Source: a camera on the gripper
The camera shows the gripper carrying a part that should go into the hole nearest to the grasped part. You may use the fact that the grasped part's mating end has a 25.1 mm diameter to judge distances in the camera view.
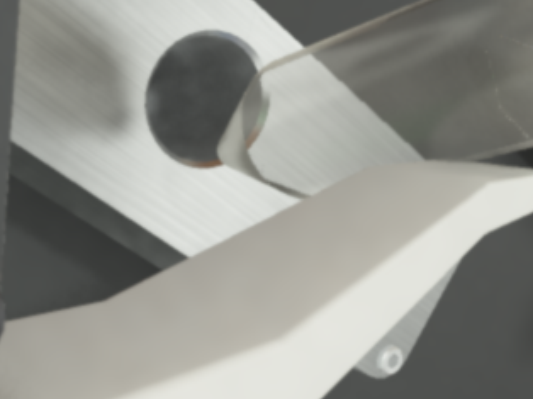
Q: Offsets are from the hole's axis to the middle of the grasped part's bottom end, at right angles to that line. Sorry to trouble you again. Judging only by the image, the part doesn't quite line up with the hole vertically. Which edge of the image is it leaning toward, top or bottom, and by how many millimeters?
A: Bottom, 8.7 mm
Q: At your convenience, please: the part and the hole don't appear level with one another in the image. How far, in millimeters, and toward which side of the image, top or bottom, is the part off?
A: Toward the bottom, 8.7 mm
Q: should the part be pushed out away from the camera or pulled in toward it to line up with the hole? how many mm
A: pushed out away from the camera, 5.6 mm
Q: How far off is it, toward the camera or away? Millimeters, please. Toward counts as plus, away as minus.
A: +5.6 mm
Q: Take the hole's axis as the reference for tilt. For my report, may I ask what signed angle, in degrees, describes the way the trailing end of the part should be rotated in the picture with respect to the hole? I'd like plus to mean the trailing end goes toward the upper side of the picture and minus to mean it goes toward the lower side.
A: -18°
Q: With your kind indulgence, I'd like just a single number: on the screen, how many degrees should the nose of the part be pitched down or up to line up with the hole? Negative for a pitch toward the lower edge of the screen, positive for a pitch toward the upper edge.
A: +18°
